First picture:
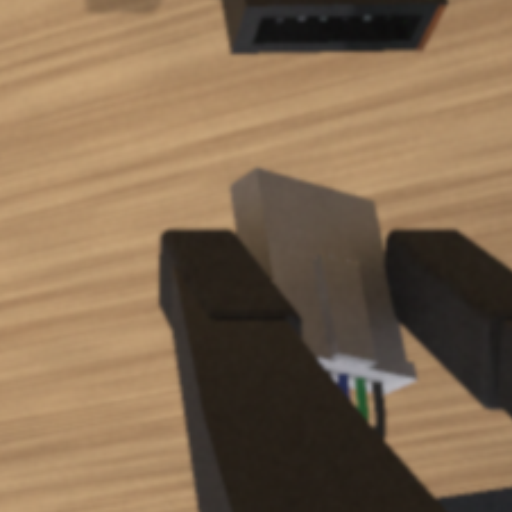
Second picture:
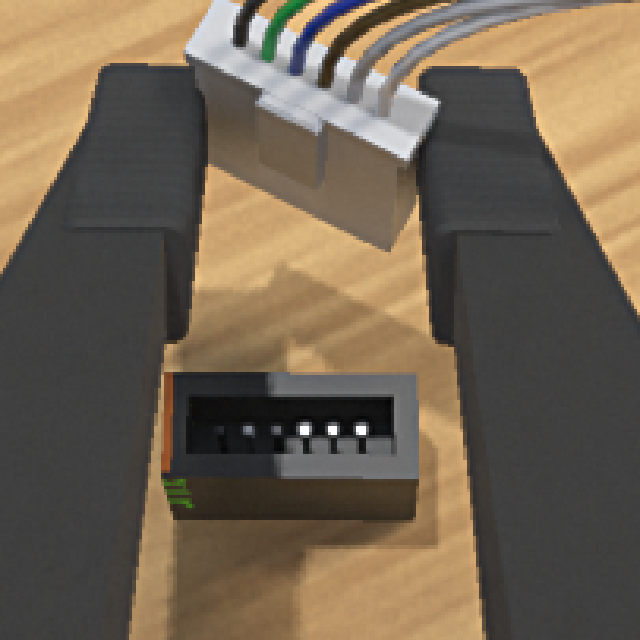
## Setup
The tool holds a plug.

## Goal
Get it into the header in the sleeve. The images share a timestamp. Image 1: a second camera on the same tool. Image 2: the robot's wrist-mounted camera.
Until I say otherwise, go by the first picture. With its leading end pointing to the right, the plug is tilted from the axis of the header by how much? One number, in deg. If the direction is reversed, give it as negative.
1

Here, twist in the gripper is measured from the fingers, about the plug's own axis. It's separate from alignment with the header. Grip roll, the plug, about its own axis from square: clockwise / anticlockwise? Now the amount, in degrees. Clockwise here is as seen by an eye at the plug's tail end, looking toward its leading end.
clockwise, 27 degrees

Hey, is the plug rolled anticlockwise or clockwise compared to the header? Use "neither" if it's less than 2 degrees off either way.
clockwise

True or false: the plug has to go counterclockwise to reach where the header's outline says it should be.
True.

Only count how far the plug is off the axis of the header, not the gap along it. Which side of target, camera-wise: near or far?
Far.

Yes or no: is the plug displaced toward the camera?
No
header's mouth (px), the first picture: (336, 29)
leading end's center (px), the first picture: (302, 191)
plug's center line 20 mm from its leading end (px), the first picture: (329, 351)
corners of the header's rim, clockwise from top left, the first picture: (261, 17), (424, 14), (410, 41), (252, 44)
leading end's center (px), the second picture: (309, 185)
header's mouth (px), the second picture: (290, 424)
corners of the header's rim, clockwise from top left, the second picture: (187, 395), (394, 396), (395, 454), (185, 453)
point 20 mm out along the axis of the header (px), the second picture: (283, 355)
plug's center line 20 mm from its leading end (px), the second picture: (310, 89)
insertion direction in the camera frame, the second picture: [0.02, 0.41, 0.91]
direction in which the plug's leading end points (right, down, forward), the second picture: [0.00, 0.41, 0.91]
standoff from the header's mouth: 11 mm
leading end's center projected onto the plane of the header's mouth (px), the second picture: (312, 230)
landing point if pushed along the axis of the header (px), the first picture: (286, 113)

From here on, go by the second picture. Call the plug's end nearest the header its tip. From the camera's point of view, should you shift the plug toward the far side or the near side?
The near side

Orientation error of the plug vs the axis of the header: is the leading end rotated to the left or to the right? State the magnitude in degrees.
left, 1 degree

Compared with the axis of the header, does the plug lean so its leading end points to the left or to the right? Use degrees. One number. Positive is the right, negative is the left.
-1
